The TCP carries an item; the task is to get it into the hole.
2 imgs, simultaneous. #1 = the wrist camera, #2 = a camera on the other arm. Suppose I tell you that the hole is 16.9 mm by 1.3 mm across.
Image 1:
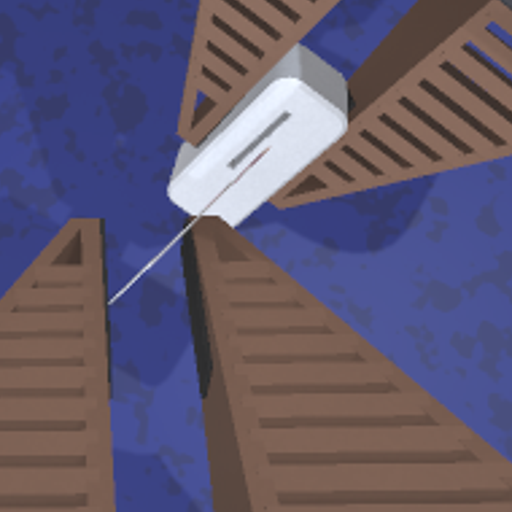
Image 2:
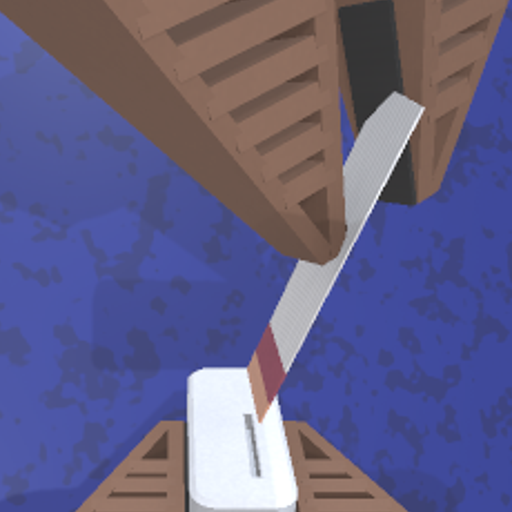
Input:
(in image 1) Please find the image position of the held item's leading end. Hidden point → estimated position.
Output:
[242, 173]

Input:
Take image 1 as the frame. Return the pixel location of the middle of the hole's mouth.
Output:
[258, 141]

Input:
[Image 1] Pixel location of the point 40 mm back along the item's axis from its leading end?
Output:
[147, 266]

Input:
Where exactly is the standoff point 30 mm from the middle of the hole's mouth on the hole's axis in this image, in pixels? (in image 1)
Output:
[242, 237]

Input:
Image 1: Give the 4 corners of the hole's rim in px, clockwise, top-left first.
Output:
[227, 165], [285, 111], [290, 115], [232, 169]

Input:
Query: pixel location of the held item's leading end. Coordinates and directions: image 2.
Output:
[253, 394]

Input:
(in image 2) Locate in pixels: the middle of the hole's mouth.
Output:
[252, 442]

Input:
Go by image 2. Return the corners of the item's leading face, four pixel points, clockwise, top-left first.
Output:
[246, 369], [249, 370], [260, 422], [258, 422]

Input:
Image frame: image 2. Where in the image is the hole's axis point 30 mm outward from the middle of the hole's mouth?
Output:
[266, 281]

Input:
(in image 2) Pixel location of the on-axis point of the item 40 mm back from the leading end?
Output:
[367, 164]

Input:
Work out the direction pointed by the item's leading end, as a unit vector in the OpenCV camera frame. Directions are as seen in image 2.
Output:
[-0.33, 0.78, 0.53]

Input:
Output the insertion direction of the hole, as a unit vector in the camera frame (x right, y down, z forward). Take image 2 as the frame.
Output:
[0.00, 0.82, 0.57]

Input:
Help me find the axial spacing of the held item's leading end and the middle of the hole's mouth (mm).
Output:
7 mm

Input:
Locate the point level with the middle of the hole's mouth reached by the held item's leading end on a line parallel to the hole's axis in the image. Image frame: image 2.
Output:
[250, 429]

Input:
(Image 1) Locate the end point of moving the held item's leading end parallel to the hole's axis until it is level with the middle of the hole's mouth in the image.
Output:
[245, 152]

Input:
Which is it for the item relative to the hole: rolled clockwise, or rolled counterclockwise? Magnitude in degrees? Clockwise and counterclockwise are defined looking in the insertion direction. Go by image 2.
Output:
Counterclockwise, 2°

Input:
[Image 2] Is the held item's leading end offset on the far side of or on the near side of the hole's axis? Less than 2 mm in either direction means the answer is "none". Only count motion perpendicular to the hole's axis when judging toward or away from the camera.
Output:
Far side

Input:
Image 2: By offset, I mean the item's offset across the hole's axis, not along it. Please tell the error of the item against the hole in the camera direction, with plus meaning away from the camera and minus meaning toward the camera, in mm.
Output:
+4 mm

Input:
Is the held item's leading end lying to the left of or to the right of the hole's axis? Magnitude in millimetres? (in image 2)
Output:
0 mm

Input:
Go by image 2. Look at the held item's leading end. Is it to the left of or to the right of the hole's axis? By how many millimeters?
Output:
0 mm

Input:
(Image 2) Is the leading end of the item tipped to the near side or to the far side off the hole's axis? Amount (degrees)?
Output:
Near side, 4°

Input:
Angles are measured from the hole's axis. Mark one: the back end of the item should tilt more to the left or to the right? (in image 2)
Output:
left

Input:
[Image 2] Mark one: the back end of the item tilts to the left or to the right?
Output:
right

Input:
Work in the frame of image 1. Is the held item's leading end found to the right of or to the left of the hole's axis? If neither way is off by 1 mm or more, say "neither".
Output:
Left
